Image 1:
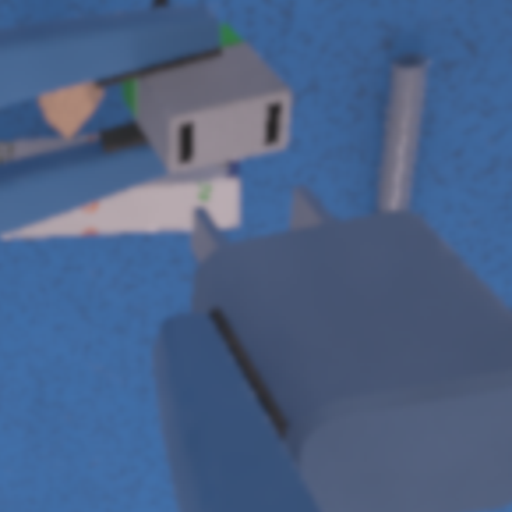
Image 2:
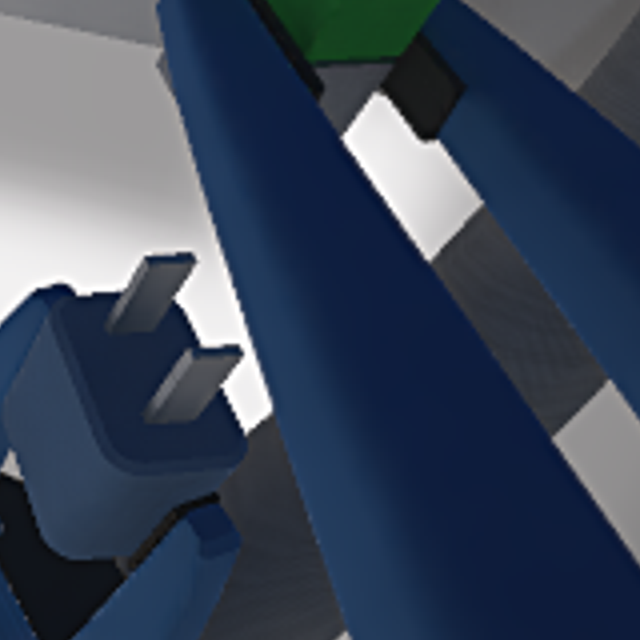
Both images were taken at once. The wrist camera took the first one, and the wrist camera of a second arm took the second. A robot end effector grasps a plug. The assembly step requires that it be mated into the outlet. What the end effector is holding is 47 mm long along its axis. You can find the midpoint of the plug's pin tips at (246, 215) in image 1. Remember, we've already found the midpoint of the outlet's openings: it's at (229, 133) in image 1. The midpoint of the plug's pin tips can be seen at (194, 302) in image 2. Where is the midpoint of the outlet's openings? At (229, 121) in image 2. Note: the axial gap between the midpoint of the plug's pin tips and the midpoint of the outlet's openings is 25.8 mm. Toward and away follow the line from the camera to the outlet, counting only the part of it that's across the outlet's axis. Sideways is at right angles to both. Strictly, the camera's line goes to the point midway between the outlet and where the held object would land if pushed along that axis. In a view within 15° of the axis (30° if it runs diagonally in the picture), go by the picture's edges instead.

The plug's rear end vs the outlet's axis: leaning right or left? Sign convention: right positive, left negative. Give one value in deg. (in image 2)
0

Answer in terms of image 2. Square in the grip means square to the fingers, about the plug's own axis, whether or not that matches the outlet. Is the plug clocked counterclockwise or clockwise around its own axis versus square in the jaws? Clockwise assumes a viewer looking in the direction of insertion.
counterclockwise

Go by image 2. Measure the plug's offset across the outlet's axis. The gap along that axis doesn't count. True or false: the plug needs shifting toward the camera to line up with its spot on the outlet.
False
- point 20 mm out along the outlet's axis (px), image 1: (280, 199)
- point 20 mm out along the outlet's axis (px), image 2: (166, 229)
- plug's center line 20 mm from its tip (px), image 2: (140, 382)
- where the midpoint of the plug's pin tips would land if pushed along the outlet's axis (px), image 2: (283, 169)
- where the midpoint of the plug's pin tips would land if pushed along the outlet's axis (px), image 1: (184, 127)
